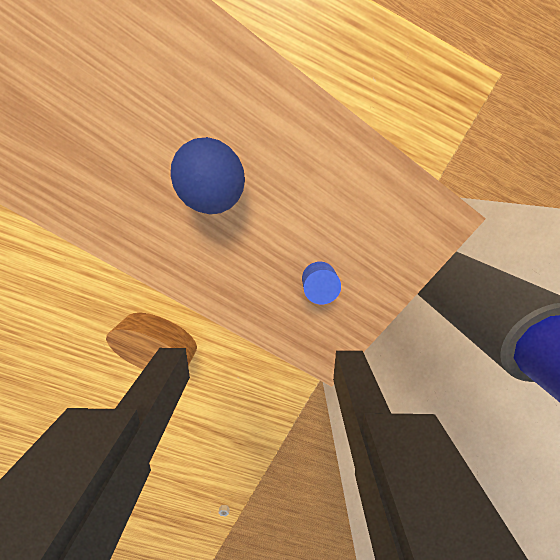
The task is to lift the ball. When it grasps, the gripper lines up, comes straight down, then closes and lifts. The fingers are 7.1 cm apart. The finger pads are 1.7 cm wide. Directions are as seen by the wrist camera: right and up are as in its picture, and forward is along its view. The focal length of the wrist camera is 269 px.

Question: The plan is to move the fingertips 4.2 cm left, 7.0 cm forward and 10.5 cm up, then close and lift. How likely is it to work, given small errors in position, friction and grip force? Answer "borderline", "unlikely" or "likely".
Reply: likely

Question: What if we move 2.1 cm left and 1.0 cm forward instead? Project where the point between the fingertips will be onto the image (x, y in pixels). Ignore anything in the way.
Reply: (221, 356)

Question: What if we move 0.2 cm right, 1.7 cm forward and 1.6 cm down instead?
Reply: (267, 382)

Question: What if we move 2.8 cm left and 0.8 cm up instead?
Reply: (204, 346)

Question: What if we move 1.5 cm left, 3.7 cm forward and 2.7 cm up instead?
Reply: (241, 300)

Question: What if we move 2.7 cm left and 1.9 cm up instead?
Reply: (206, 324)

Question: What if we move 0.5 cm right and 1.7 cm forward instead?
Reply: (272, 352)

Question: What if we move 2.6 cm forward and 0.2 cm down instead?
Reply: (264, 353)
